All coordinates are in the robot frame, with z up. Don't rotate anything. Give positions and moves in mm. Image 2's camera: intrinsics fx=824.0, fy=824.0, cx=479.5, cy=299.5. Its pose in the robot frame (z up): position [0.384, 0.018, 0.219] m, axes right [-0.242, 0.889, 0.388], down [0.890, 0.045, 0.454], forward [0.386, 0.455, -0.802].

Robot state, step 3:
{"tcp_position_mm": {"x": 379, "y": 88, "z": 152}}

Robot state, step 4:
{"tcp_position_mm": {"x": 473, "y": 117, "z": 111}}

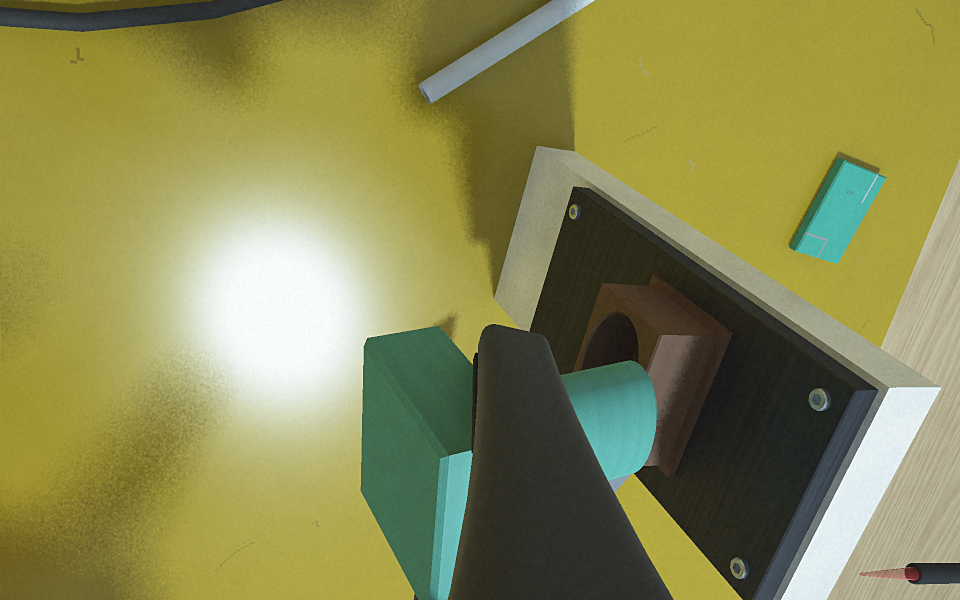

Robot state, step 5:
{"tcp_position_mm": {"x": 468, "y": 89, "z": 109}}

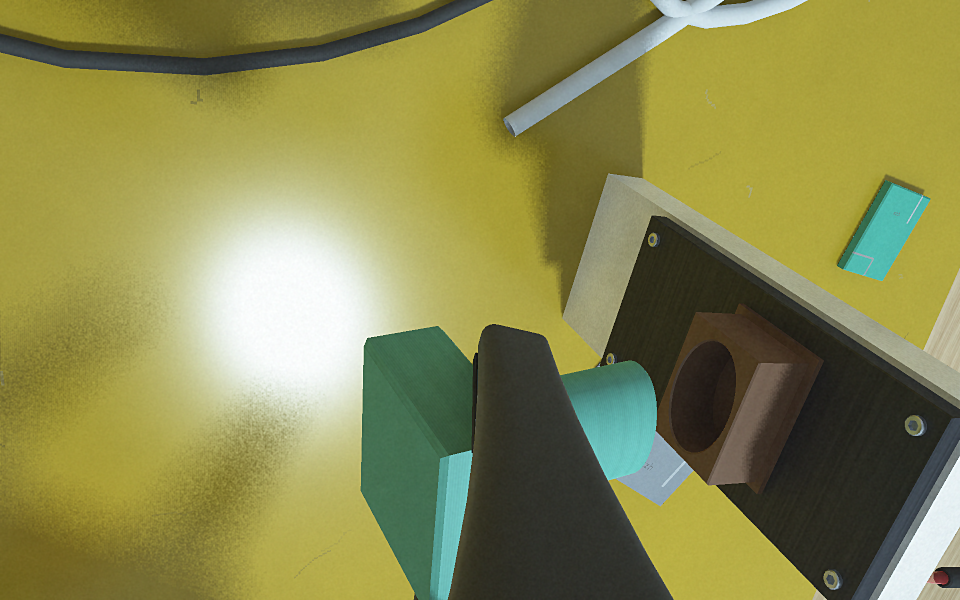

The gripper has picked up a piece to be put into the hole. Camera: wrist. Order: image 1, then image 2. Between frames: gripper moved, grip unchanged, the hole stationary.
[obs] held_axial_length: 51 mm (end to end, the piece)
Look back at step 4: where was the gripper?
{"x": 473, "y": 117, "z": 111}
